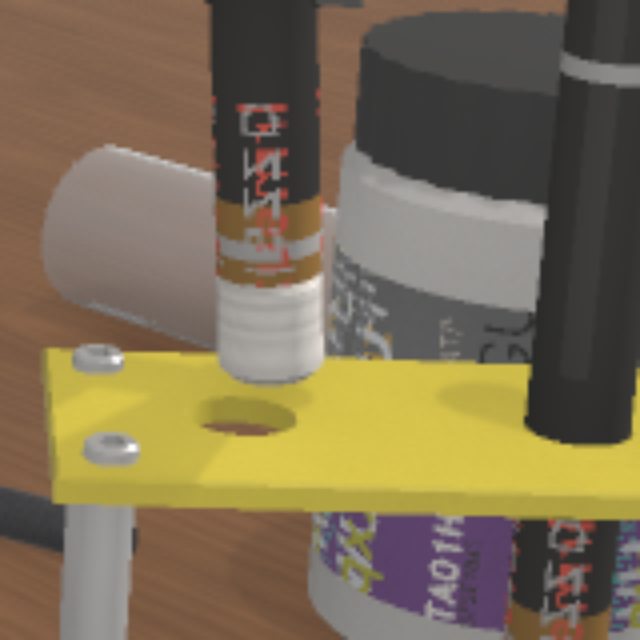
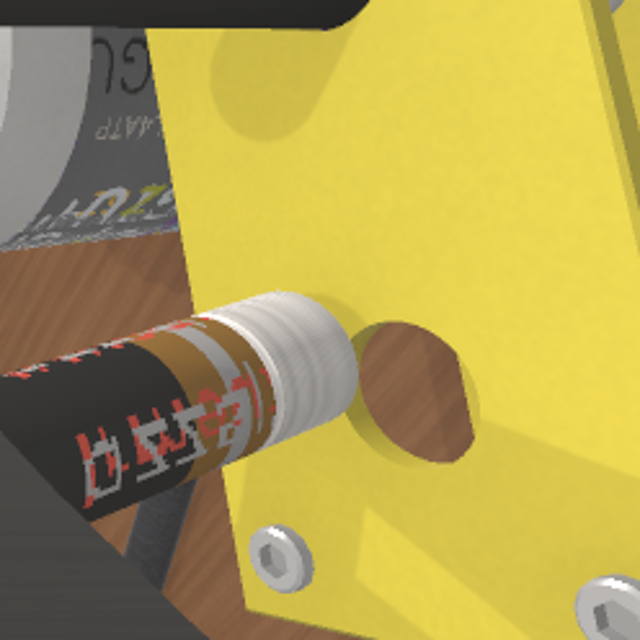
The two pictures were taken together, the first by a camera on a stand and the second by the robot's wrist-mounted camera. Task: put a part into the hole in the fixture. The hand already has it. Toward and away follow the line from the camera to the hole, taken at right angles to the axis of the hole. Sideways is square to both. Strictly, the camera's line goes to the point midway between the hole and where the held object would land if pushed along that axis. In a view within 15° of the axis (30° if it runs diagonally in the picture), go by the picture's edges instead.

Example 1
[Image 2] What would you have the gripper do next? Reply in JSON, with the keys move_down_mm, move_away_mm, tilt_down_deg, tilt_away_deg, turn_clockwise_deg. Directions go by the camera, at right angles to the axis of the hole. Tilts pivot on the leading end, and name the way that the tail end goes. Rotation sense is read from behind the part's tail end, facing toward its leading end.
{"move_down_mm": 4.5, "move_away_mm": -5.3, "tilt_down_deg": -6, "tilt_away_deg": 1, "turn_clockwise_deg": 0}
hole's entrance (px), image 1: (241, 415)
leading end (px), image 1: (271, 370)
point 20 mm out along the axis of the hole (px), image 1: (255, 222)
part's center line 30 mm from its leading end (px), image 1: (265, 83)
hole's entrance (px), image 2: (404, 394)
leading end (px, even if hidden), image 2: (301, 354)
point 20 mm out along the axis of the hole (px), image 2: (218, 439)
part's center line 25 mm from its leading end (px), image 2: (73, 437)
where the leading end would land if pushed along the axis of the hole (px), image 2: (324, 349)
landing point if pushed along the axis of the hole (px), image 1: (269, 395)
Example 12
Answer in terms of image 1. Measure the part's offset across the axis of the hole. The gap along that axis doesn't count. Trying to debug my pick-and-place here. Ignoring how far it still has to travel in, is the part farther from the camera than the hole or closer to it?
Farther
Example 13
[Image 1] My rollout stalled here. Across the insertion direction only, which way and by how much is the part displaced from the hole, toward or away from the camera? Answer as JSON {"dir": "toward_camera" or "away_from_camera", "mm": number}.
{"dir": "away_from_camera", "mm": 6.5}
